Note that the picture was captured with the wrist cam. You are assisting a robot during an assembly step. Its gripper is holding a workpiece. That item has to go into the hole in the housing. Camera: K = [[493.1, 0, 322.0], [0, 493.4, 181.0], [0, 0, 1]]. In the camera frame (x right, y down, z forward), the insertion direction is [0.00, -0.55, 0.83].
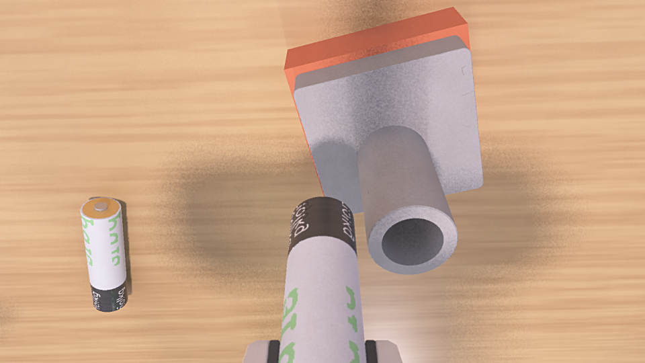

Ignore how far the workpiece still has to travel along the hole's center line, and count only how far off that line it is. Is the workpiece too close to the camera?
Yes.

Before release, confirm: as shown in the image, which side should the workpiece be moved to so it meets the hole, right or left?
Right

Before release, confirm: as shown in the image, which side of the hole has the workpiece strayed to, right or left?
Left
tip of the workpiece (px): (322, 221)
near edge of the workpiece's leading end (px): (317, 195)
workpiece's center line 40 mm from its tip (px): (322, 332)
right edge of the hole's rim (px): (443, 239)
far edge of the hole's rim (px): (413, 265)
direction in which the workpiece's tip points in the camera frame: [0.00, -0.55, 0.83]
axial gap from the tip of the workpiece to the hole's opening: 1.3 mm
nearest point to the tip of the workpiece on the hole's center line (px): (413, 245)
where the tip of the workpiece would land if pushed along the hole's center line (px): (322, 218)
